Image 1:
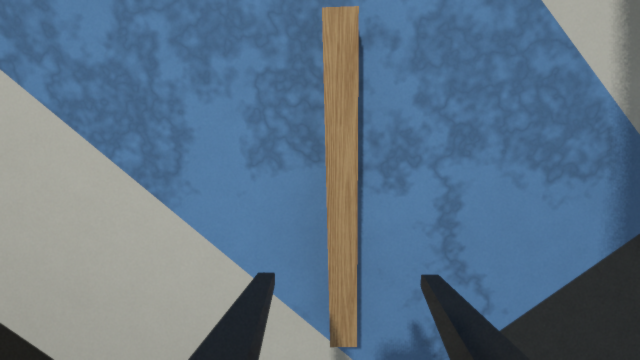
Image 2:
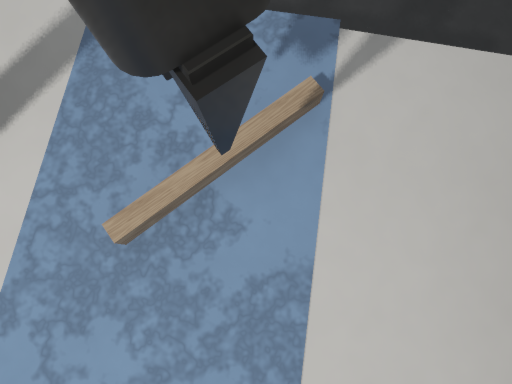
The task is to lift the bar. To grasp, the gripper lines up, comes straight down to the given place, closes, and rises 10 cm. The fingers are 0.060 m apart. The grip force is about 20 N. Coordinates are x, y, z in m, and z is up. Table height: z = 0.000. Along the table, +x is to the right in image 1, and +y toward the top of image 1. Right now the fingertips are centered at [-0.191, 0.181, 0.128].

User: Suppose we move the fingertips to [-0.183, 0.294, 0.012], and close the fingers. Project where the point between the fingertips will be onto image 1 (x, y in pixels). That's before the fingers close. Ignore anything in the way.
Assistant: [351, 26]

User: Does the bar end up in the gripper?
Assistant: Yes.

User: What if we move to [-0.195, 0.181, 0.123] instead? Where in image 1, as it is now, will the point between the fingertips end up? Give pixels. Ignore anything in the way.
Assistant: [336, 270]

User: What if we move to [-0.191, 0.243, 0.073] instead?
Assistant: [343, 113]

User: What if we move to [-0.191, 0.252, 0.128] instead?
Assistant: [352, 102]

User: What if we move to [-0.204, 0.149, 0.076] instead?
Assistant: [319, 273]
